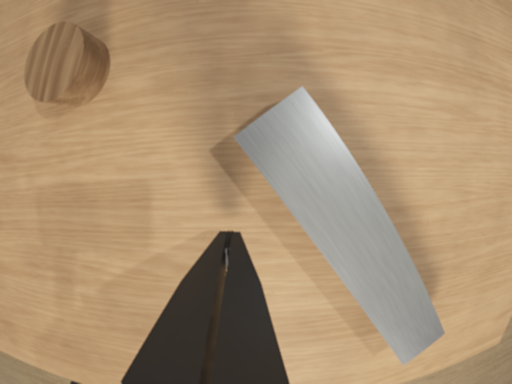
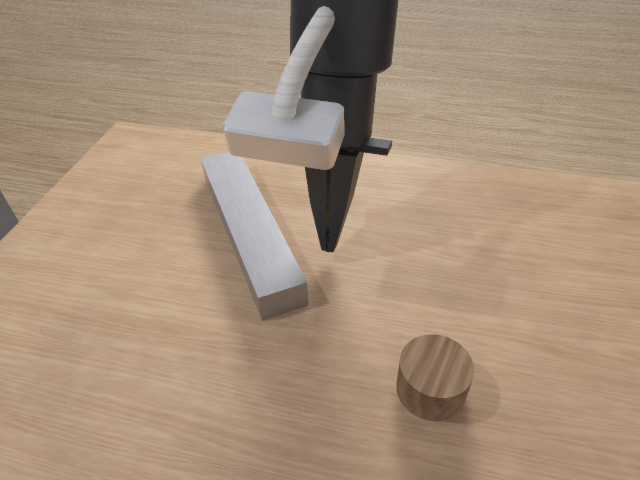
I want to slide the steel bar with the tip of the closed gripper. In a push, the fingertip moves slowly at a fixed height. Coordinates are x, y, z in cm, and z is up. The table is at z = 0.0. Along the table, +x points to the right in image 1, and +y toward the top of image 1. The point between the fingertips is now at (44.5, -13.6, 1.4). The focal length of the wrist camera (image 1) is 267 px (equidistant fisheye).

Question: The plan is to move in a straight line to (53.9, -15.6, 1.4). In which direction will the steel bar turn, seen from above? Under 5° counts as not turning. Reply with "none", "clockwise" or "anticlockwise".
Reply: none
